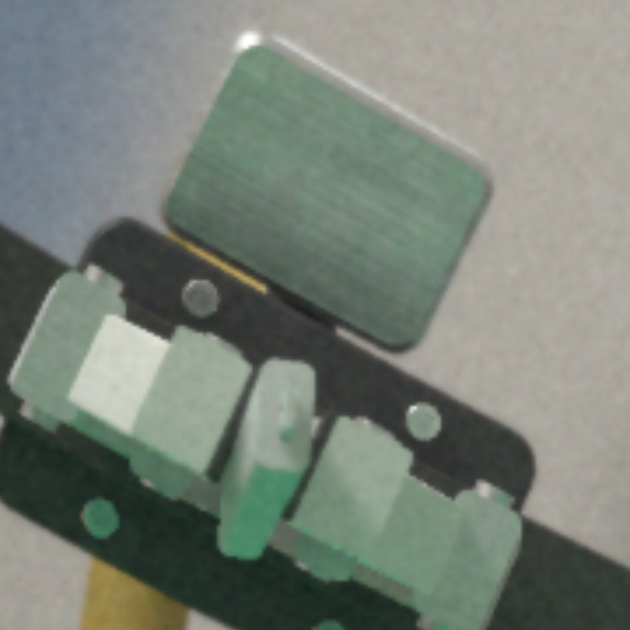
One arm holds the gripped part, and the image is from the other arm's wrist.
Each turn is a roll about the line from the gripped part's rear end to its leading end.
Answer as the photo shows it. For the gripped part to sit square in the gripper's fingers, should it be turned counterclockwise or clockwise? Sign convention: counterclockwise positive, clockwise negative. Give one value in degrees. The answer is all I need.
-21
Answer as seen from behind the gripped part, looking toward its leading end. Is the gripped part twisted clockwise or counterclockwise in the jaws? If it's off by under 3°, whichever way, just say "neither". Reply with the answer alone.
Clockwise
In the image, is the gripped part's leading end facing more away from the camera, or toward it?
Toward
